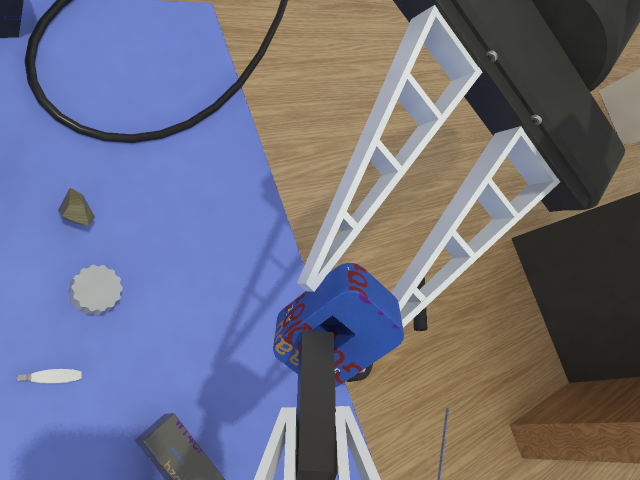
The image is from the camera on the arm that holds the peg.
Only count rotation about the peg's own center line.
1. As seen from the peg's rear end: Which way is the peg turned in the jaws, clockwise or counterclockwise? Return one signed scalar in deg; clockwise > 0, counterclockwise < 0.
8

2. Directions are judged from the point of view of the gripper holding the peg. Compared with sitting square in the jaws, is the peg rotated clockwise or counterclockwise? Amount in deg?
8° clockwise

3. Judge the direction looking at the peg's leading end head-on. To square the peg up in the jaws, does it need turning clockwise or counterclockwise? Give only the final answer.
Clockwise
